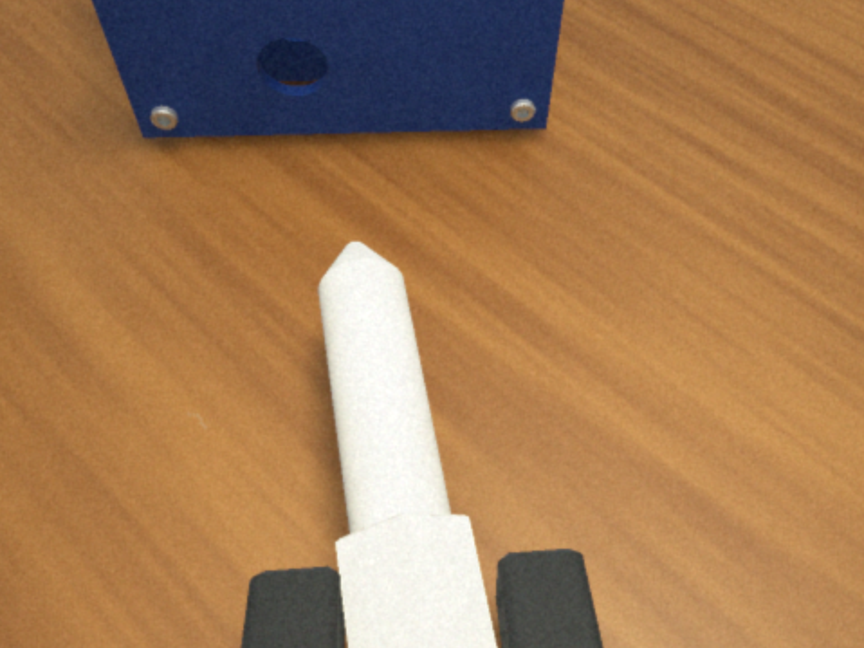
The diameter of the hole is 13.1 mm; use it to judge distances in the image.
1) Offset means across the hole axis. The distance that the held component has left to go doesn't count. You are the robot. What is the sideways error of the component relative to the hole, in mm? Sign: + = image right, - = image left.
+11.1 mm
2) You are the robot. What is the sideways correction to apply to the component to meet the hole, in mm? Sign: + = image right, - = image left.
-11.1 mm
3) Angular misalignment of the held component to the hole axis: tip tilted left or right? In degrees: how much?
Left, 7 degrees
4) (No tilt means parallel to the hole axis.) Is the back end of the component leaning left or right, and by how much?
Right, 7°
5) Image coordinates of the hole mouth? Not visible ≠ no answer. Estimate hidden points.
[293, 67]
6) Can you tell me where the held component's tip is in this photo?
[355, 248]
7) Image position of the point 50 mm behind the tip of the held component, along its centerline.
[405, 553]
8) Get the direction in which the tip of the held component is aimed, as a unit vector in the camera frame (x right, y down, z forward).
[-0.22, -0.81, 0.55]
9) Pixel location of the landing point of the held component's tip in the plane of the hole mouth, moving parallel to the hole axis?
[354, 64]
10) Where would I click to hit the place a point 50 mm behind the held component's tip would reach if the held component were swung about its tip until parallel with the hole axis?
[356, 560]
